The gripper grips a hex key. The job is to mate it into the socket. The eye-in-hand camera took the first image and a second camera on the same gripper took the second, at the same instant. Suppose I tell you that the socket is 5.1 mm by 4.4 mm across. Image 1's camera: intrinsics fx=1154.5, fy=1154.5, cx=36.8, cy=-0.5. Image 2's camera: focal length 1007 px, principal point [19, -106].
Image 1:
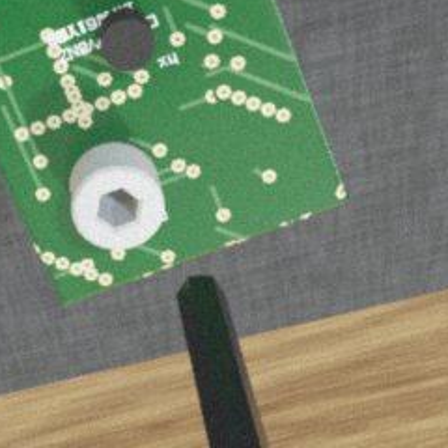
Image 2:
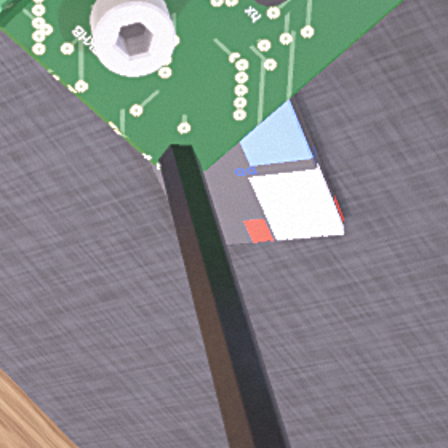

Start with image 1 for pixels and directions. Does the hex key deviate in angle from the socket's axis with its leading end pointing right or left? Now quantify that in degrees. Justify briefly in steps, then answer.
Leading end at [199, 292]
20 mm back along its center line: [234, 427]
If it were straight, that would be at [234, 427]
The difference has a component of 0.0 px right
At about 12.65 px/mm, that's 0.0 / 12.65 = 0.0 mm
Its tail end leans asin(0.0 / 20) = 0° that way
Answer: 0 degrees
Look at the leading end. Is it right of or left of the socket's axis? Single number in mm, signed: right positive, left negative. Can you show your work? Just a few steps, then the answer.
Leading end at [199, 292], socket at [118, 209]
Gap along the axis ≈ 18.0 mm
Pushed straight in, it lands at [177, 206]
Its miss has a component of 59.1 px right
Scale that way ≈ 9.03 px/mm
Offset = 59.1 / 9.03 = 6.5 mm
Answer: 6.5
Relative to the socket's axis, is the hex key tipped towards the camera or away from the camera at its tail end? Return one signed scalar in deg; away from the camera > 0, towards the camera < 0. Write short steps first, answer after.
If it were straight, the hex key would be seen about 32° from end-on
It's seen about 32° from end-on
Its tail end leans 32 - 32 = 0°
Answer: 0
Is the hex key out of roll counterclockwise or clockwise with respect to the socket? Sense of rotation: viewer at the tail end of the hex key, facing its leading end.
Clockwise
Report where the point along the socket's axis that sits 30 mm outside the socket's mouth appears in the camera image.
[142, 371]
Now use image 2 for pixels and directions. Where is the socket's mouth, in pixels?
[134, 40]
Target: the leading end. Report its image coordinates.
[178, 159]
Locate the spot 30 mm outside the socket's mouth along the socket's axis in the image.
[169, 173]
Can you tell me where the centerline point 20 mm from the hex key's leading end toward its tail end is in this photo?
[212, 278]
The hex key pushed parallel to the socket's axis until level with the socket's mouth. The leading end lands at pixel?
[157, 82]
